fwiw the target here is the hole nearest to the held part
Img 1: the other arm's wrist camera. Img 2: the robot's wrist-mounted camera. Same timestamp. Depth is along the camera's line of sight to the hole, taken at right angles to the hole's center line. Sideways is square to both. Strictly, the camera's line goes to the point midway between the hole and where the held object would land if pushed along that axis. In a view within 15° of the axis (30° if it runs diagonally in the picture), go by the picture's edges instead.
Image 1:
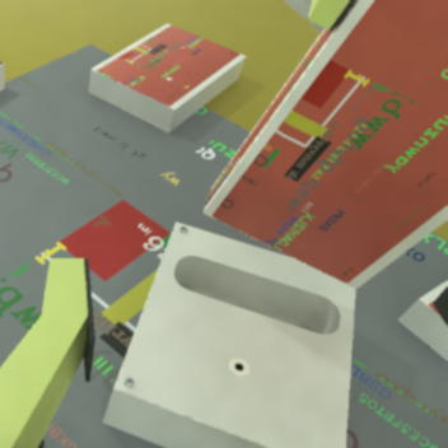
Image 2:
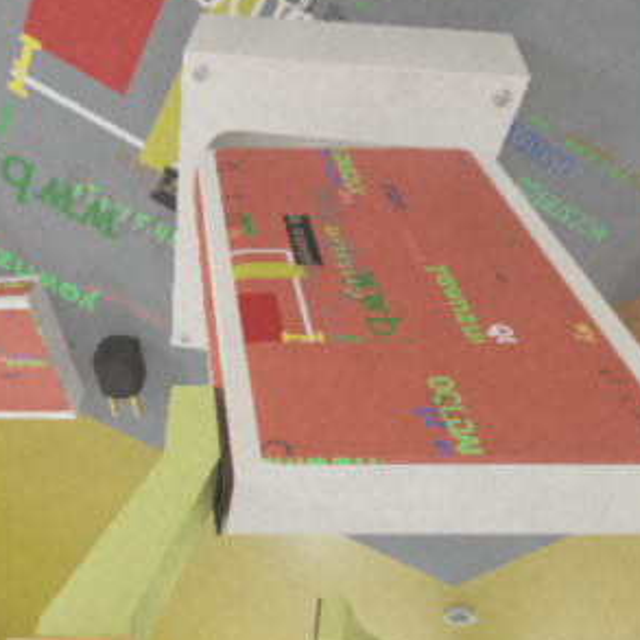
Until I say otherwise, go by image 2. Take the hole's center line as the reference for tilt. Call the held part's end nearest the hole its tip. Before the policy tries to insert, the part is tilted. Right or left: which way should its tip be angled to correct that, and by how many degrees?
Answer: Right, 12 degrees
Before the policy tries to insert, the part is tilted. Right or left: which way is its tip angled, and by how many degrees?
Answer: Left, 12 degrees
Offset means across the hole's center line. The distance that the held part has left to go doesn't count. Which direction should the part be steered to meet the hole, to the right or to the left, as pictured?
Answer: It should be steered to the left.
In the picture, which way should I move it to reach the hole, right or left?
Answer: left
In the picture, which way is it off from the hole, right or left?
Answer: right
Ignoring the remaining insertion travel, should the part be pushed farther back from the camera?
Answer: Yes.
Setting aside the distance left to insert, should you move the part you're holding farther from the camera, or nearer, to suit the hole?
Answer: Farther
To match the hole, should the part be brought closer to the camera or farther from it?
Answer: Farther
